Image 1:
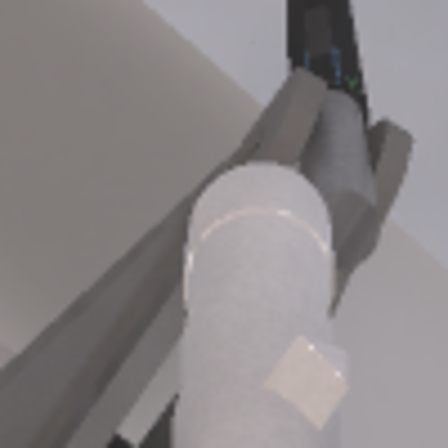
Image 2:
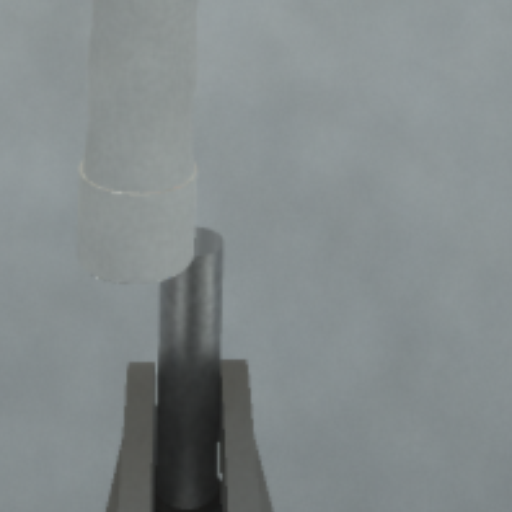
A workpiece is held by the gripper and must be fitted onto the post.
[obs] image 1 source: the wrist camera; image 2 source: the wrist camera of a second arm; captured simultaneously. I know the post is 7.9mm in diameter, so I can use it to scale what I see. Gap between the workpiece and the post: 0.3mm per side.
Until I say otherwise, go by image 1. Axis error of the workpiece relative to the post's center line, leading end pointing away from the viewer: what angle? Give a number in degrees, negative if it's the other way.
-2

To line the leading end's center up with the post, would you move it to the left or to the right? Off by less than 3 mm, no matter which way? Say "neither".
right

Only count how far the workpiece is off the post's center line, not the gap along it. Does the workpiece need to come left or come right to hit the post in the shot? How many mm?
Right, 8.1 mm

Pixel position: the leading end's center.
[259, 232]

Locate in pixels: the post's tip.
[340, 229]

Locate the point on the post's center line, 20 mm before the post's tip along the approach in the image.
[349, 319]

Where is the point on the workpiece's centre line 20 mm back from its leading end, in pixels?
[258, 332]

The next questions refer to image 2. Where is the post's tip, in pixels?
[192, 241]

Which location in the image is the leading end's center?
[135, 253]

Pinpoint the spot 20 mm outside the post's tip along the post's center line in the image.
[195, 83]

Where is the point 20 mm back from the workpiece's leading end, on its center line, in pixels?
[141, 92]

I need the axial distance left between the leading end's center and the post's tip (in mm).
0.4

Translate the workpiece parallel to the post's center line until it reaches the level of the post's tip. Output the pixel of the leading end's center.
[135, 257]

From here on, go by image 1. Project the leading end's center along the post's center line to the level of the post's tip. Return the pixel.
[259, 231]

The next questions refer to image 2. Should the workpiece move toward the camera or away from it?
away

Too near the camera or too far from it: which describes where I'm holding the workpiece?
Too near the camera.
